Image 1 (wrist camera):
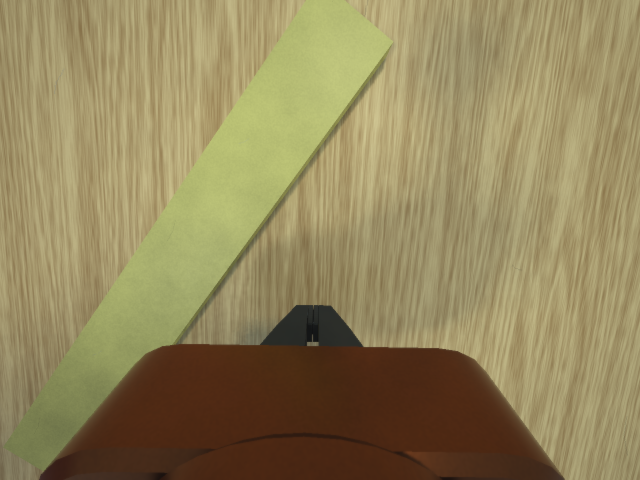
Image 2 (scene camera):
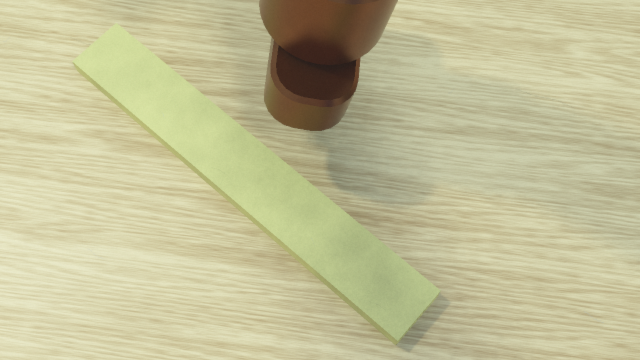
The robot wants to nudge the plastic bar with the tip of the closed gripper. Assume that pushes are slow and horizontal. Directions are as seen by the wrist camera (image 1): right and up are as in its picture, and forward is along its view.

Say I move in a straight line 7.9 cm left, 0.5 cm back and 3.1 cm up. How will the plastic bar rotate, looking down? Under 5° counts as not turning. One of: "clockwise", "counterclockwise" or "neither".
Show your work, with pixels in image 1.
The push goes from (313, 313) to (139, 246).
In image 1, it goes mostly left.
The center of mass is at (184, 262).
The push's line passes through the center of mass.
Pushing left, through the center of mass, slides it with almost no turn.
Answer: neither

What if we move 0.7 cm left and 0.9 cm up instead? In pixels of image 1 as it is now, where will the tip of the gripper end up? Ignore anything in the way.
(299, 294)
